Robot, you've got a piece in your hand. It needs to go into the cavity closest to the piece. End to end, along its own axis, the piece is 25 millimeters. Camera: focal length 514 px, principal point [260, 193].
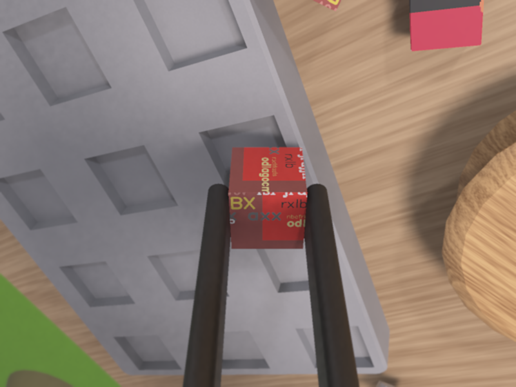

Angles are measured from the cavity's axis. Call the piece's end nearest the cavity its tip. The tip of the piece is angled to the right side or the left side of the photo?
It is angled to the left side.
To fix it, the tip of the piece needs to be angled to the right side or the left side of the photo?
It needs to be angled to the right side.
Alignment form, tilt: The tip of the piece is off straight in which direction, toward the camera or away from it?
The tip is off straight by 5° away from the camera.
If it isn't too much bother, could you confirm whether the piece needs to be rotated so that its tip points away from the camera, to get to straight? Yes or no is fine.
No
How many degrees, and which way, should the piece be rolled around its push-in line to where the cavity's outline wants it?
22° counterclockwise.
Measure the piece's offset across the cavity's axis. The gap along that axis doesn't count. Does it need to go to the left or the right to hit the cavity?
left
